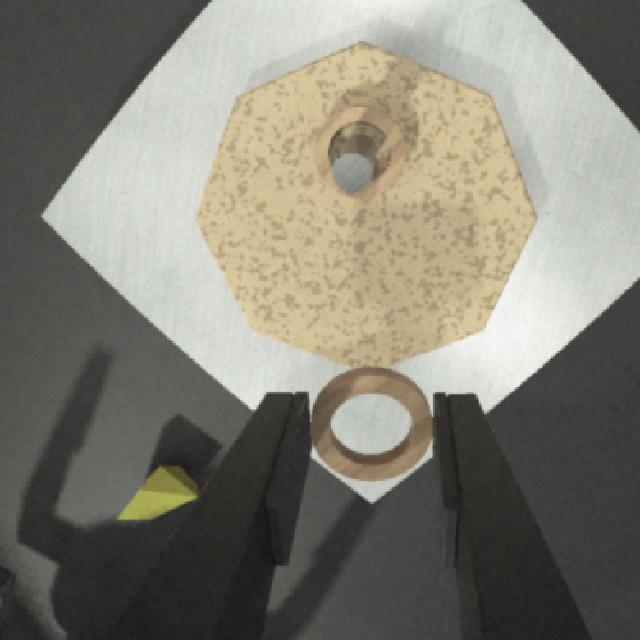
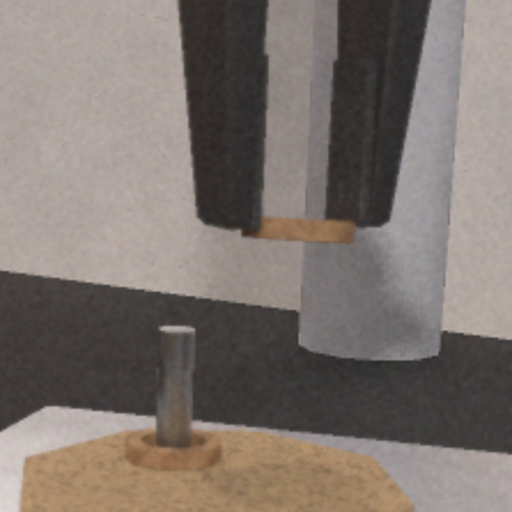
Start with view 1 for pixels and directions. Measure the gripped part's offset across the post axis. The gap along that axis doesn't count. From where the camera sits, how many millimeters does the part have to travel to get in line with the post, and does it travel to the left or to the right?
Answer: 11.2 mm, to the left
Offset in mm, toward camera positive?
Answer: -41.1 mm
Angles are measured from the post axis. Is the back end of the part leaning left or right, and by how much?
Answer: Right, 3°
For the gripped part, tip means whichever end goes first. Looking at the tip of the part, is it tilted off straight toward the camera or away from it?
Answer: Away
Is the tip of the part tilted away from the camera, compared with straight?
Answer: Yes
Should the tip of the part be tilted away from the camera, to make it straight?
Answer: No
